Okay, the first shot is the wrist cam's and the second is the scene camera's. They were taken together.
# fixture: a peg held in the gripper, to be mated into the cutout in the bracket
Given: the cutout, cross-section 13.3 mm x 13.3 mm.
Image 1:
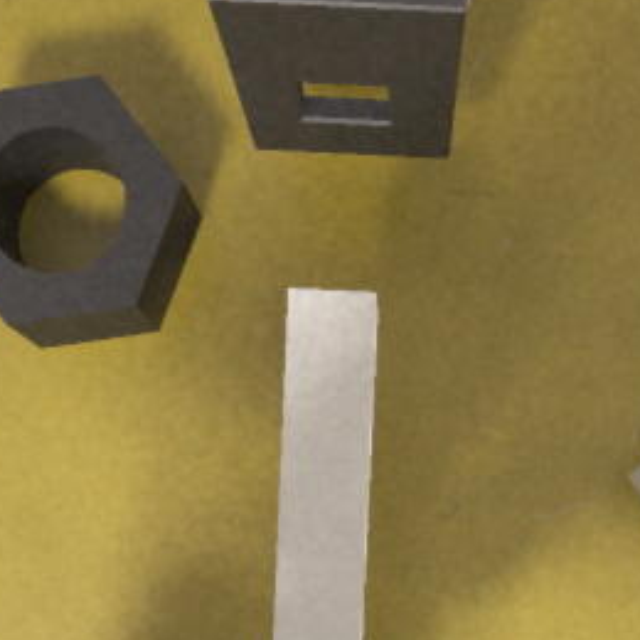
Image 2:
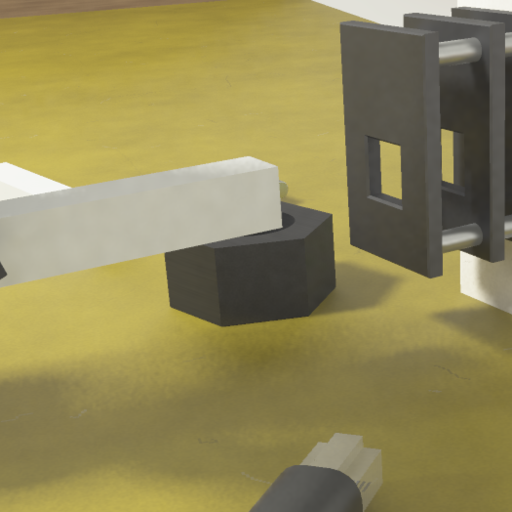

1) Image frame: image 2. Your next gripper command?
Move the peg 0.8 mm toward the bottom of the picture. Then slide it straight in.
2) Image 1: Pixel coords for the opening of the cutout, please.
(344, 105)
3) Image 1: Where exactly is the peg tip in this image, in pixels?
(334, 301)
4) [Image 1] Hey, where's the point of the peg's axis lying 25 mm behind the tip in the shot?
(327, 467)
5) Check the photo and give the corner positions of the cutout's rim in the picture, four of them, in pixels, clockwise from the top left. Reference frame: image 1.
(296, 84), (387, 88), (388, 124), (303, 120)
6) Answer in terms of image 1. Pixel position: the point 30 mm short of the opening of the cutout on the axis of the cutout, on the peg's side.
(335, 306)
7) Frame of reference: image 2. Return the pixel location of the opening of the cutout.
(382, 171)
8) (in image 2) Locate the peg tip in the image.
(265, 191)
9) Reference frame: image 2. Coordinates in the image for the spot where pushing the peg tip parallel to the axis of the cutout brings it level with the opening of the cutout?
(382, 168)
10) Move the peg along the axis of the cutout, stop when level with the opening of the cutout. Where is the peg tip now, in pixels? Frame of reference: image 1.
(343, 102)
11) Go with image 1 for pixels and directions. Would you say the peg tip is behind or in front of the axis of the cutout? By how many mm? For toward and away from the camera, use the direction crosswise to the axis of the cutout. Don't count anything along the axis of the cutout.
in front, 0.8 mm
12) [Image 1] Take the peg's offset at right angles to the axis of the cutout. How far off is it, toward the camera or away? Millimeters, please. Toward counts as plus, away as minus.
+0.8 mm
